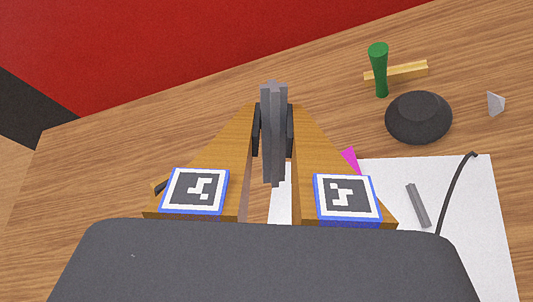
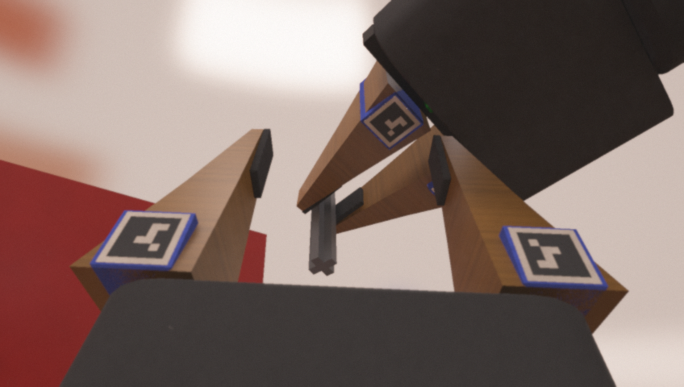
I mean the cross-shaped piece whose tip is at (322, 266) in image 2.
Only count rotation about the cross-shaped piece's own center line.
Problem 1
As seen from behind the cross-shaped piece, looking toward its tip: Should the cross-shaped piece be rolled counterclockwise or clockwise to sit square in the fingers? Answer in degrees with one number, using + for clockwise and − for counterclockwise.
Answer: 11
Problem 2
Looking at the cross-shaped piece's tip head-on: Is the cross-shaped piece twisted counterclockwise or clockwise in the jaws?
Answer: clockwise
